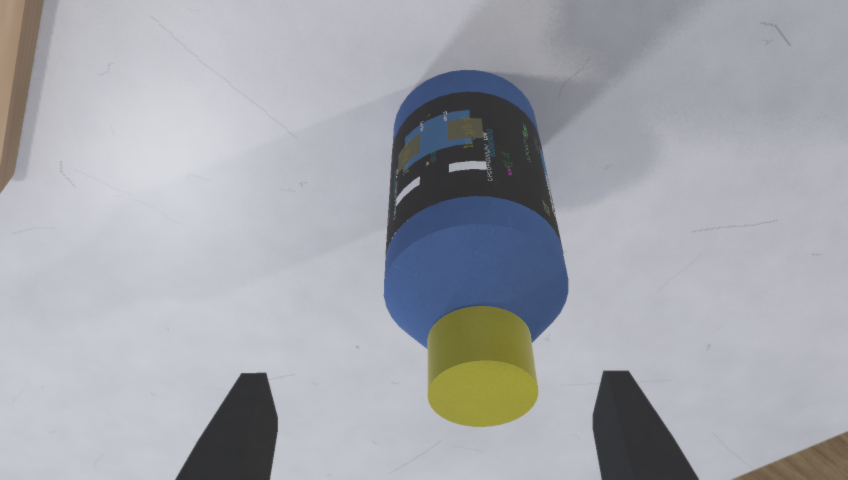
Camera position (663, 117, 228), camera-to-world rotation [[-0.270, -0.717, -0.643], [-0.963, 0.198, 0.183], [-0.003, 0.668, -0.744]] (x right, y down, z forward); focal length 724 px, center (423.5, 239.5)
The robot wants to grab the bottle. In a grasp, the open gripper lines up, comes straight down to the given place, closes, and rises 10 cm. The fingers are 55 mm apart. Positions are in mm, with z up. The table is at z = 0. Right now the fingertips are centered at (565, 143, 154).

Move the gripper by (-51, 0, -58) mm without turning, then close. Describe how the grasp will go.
It's held firmly, and lifts cleanly.

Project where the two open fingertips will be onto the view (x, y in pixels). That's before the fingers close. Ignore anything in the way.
(379, 328) and (580, 327)

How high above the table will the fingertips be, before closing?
97 mm

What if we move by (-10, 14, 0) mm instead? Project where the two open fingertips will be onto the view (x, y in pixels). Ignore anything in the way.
(224, 440) and (527, 438)

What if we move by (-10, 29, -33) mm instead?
(195, 317) and (445, 315)

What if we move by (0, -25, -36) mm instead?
(414, 226) and (689, 223)

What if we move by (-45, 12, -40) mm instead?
(326, 374) and (543, 372)

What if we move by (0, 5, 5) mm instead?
(237, 424) and (569, 422)

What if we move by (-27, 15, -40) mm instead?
(284, 330) and (515, 328)

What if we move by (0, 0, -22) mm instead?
(290, 301) and (577, 299)

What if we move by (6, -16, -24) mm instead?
(357, 256) and (656, 253)
